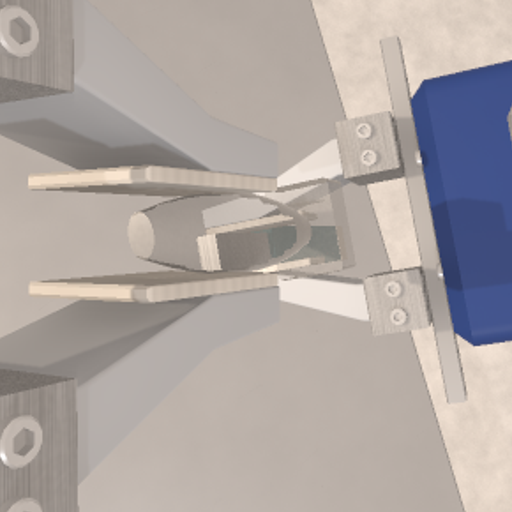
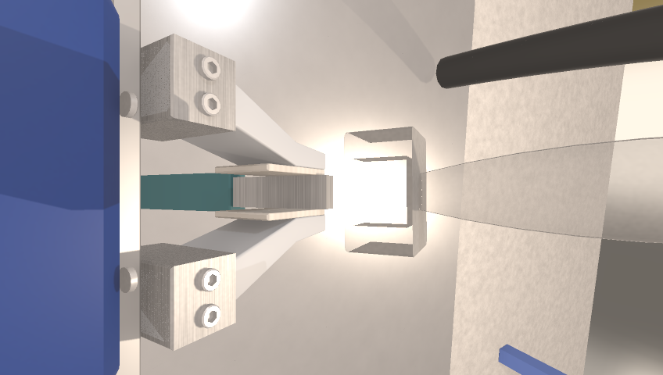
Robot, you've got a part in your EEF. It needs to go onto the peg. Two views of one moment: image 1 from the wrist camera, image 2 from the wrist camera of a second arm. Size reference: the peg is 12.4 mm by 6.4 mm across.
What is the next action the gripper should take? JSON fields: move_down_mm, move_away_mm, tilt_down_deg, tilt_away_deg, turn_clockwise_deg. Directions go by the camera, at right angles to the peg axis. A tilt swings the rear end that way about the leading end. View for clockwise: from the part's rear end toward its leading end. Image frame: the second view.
{"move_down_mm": 0.0, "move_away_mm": 44.6, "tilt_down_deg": 0, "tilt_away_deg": 0, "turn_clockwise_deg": 0}

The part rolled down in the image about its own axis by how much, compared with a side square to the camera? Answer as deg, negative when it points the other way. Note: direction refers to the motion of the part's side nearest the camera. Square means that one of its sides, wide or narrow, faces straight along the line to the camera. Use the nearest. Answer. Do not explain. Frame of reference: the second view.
-0.1

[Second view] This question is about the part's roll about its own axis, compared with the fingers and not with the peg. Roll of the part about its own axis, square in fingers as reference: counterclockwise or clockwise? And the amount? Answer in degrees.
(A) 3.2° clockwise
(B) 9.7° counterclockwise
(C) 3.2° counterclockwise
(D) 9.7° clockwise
B

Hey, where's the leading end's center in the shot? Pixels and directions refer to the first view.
[318, 229]

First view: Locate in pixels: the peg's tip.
[209, 255]

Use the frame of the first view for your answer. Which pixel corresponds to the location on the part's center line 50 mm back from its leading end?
[238, 232]

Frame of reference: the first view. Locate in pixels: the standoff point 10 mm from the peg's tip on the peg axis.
[194, 256]

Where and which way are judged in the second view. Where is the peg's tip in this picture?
[330, 192]

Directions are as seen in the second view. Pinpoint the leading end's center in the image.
[358, 192]

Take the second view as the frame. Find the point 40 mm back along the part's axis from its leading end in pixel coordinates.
[607, 190]

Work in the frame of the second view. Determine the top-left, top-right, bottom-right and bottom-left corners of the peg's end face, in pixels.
[326, 174], [333, 175], [333, 208], [326, 209]

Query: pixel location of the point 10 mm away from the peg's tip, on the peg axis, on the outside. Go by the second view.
[355, 192]

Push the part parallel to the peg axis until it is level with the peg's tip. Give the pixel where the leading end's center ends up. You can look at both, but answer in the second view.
[252, 192]

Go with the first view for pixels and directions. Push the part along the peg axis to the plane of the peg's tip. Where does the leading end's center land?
[346, 228]

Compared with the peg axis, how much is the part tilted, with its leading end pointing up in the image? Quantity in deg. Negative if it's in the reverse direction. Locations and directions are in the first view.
0.4
